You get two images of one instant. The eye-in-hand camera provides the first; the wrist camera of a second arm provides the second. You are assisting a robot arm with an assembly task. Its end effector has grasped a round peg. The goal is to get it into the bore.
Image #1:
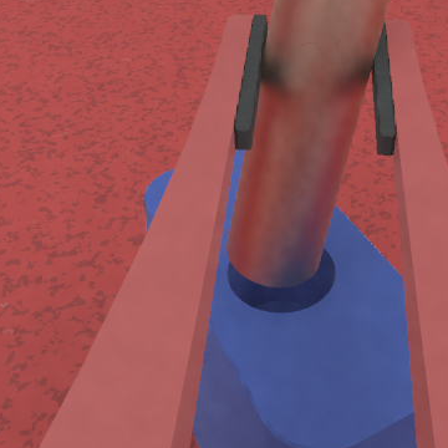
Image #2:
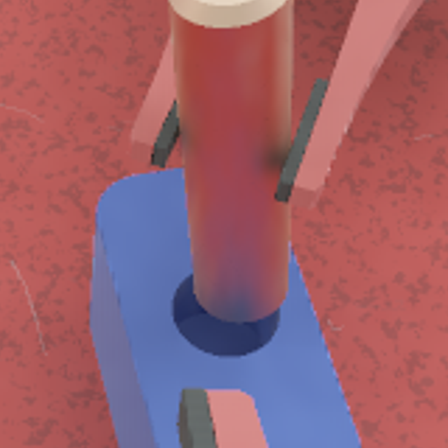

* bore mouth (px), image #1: [281, 270]
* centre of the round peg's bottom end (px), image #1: [271, 259]
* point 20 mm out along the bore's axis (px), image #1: [282, 181]
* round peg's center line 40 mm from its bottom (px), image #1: [315, 68]
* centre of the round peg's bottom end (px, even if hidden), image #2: [241, 290]
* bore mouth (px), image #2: [225, 310]
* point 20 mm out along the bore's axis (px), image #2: [240, 250]
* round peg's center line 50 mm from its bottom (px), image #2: [233, 99]
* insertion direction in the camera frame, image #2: [0.03, 0.47, 0.88]
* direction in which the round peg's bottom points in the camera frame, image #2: [0.19, 0.53, 0.83]
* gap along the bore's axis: 4.5 mm
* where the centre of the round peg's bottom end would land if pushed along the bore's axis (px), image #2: [237, 303]
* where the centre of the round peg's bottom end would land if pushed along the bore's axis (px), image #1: [271, 278]

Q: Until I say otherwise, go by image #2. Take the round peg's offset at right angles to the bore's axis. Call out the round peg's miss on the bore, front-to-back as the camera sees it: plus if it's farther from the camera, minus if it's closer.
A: +2.1 mm

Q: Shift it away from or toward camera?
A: Toward

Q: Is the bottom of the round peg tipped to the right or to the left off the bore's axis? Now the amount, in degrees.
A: right, 10°

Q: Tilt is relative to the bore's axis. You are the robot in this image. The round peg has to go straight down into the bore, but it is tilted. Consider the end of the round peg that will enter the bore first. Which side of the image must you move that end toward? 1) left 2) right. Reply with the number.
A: 1

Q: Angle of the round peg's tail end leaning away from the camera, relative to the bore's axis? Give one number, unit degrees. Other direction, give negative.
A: 1

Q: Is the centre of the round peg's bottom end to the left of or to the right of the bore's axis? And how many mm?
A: right, 1.9 mm

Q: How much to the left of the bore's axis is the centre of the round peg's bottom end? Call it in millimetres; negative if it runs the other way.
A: -1.9

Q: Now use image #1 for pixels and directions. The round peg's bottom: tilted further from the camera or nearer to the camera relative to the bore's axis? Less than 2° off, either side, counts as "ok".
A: ok
